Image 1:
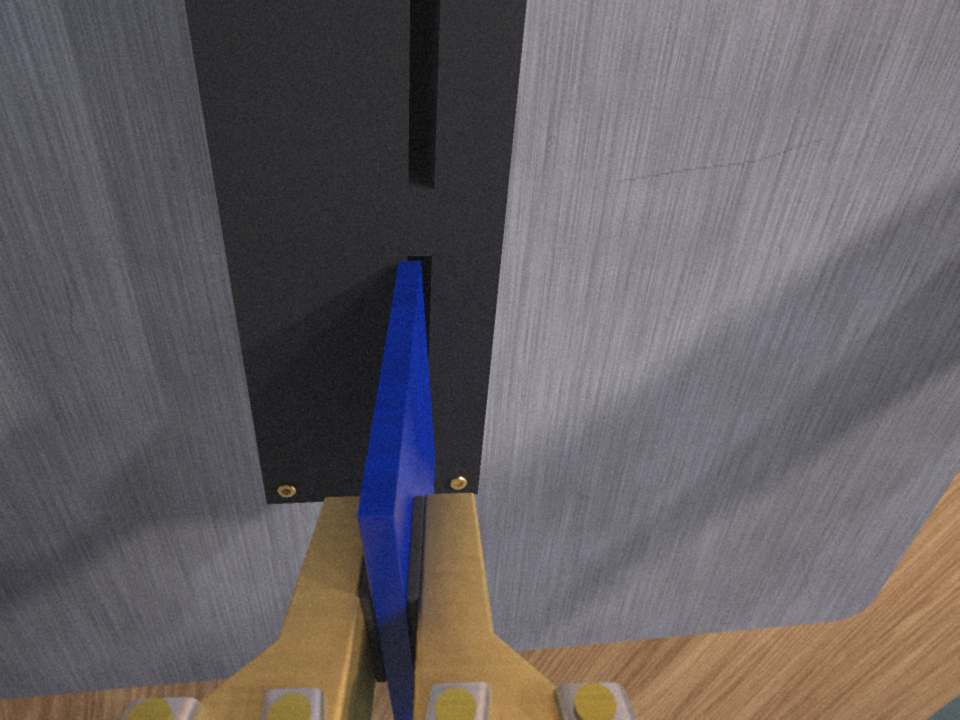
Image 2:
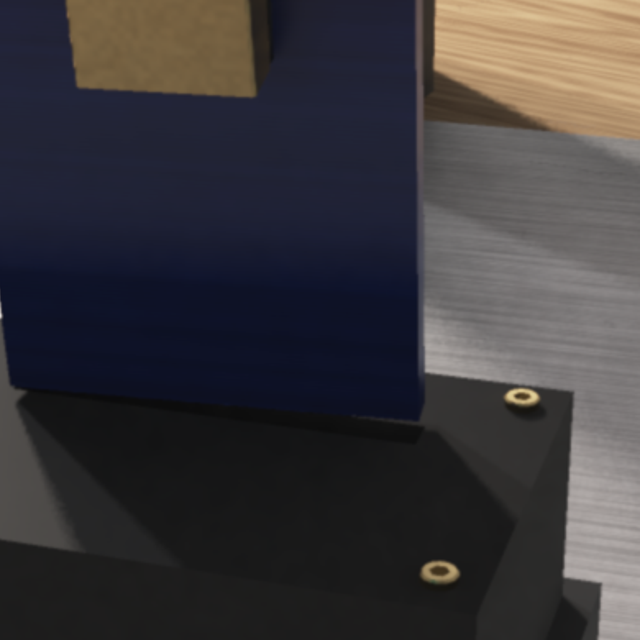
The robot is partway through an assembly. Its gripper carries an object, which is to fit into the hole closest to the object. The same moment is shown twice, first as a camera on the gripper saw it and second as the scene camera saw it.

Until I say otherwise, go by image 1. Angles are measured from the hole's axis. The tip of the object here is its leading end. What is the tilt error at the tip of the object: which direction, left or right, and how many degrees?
Right, 6°

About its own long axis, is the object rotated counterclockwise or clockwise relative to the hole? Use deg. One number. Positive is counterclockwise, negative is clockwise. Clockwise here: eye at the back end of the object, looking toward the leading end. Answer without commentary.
5

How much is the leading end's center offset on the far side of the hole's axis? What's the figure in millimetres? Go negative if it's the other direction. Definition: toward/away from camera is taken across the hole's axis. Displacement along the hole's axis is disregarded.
-0.1

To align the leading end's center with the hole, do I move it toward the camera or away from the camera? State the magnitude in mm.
Away, 0.1 mm

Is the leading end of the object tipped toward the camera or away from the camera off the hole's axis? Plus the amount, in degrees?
0°

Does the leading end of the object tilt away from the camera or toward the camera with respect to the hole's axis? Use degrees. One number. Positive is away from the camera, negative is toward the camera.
0
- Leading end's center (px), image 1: (419, 368)
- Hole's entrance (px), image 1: (417, 364)
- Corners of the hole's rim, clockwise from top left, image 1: (407, 256), (432, 256), (425, 452), (405, 453)
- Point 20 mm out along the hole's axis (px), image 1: (422, 423)
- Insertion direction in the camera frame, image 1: [-0.13, -0.57, 0.81]
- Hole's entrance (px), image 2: (214, 407)
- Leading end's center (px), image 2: (214, 395)
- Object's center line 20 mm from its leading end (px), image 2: (204, 256)
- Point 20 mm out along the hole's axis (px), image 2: (210, 261)
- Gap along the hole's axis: 1.6 mm
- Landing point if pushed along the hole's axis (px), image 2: (214, 406)
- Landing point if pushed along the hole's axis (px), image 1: (418, 364)
